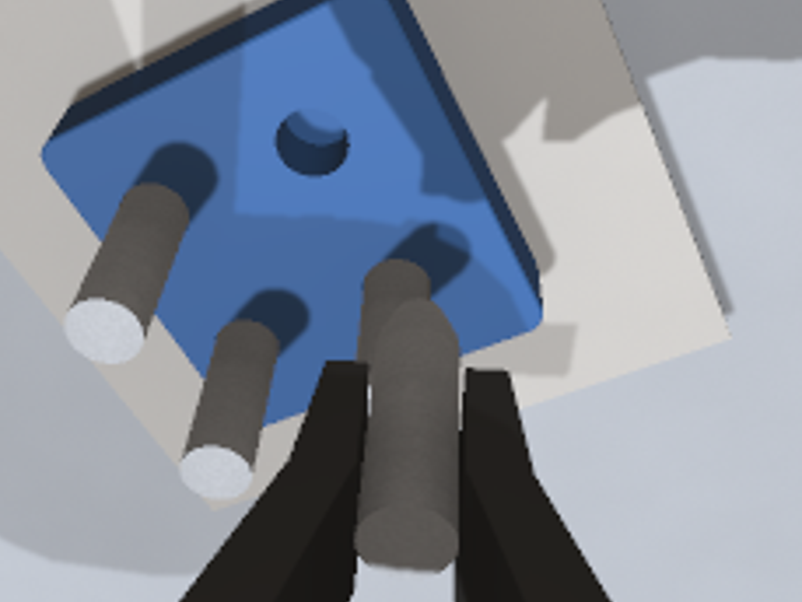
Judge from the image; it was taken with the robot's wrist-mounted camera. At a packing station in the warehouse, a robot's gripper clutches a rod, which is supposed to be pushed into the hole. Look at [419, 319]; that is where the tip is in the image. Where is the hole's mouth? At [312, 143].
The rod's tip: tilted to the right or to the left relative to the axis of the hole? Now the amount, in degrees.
1° right
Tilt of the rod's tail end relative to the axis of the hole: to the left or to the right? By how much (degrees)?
1° left
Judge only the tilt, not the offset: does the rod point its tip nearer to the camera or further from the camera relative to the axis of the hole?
Further
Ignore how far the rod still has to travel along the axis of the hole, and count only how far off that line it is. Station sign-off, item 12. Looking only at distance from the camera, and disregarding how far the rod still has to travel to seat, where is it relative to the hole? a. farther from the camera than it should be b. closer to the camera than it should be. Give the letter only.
a
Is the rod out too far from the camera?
Yes
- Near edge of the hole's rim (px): [315, 109]
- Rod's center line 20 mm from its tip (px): [414, 410]
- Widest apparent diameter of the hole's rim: 75 px
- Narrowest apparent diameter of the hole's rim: 67 px
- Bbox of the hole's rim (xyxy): [275, 108, 349, 176]
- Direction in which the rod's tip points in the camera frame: [0.08, -0.58, 0.81]
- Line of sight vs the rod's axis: 34°
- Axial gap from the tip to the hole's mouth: 27 mm
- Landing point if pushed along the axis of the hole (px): [423, 216]
